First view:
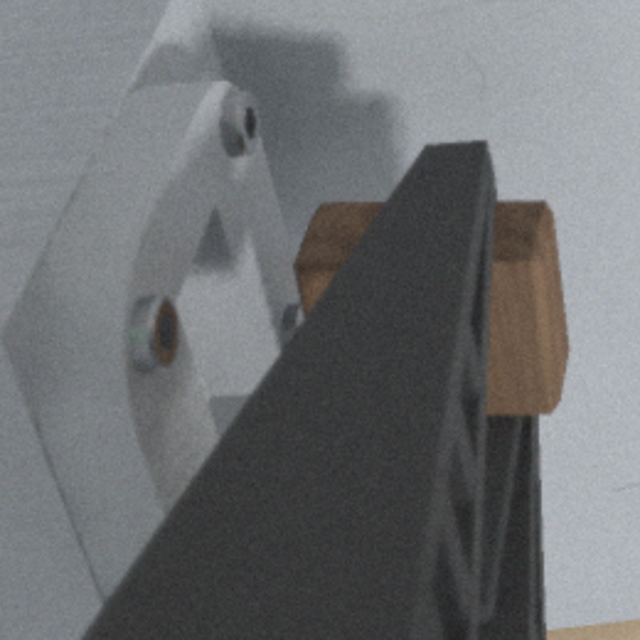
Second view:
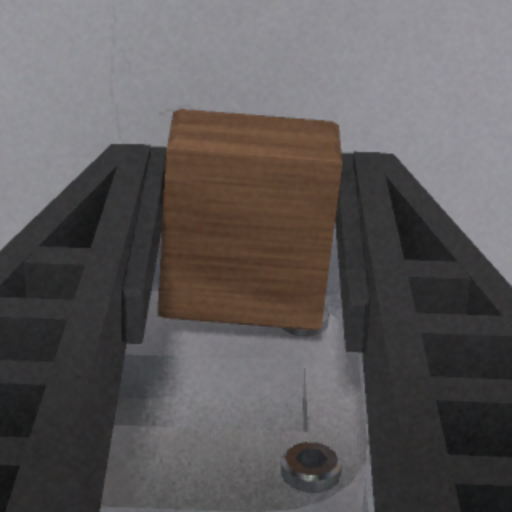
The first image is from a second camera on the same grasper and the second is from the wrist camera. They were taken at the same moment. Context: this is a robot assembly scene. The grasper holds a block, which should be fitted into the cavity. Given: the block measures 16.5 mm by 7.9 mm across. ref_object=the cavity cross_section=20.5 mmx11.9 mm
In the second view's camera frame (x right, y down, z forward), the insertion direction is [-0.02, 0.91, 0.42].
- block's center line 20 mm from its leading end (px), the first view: [551, 307]
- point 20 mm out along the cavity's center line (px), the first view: [474, 333]
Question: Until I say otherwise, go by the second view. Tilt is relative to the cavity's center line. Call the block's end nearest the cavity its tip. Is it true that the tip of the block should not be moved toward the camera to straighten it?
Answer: No
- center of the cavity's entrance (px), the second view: [203, 391]
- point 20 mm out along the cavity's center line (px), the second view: [205, 212]
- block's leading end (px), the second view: [239, 306]
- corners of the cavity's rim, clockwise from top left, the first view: [215, 203], [271, 392], [238, 499], [175, 303]
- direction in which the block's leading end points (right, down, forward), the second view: [-0.07, 0.89, 0.45]
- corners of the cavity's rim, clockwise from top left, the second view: [106, 353], [304, 360], [308, 431], [92, 424]
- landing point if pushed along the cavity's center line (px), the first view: [260, 313]
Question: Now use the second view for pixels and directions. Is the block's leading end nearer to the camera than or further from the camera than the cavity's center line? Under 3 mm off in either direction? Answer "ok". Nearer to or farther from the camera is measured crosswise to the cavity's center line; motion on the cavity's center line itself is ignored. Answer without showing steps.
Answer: further
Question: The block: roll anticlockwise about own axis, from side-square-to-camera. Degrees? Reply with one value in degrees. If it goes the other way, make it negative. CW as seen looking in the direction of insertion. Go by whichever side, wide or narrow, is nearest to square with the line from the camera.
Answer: 1
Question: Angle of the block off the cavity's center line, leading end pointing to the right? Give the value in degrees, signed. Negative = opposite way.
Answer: -3
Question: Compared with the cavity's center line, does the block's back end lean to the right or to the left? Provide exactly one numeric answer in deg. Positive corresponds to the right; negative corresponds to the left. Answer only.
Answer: 3
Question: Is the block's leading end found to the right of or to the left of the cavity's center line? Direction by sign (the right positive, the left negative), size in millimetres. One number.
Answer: 3.5
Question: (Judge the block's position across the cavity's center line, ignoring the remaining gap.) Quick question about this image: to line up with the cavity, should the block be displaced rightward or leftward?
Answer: It should be displaced leftward.
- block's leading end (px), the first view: [316, 309]
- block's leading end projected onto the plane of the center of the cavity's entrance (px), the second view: [238, 346]
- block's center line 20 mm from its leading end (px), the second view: [255, 133]
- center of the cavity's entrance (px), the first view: [227, 351]
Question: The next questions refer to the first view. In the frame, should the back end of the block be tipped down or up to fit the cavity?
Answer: up
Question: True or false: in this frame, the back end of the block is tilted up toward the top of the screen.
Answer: False
